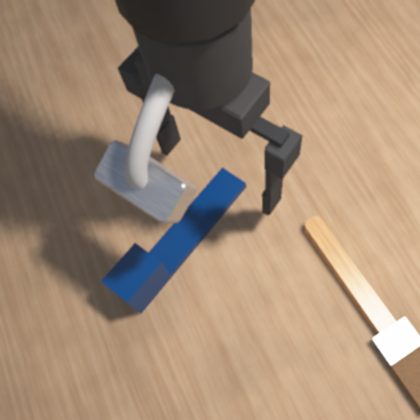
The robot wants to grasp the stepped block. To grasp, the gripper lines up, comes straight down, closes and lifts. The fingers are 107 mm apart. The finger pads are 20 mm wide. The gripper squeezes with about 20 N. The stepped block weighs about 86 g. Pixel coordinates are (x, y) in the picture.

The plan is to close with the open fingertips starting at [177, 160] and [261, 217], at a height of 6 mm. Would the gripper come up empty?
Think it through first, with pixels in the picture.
Way in: clear.
The fingers overlap it by 3 mm from their tips.
Width at the pads: 30 mm
Once gripped, the pads press on it head-on.
Weight: about 86 g
Center of mass: [160, 256], 90 mm horizontally from the middle of where it's gripped
The pads can hold that.
Answer: No
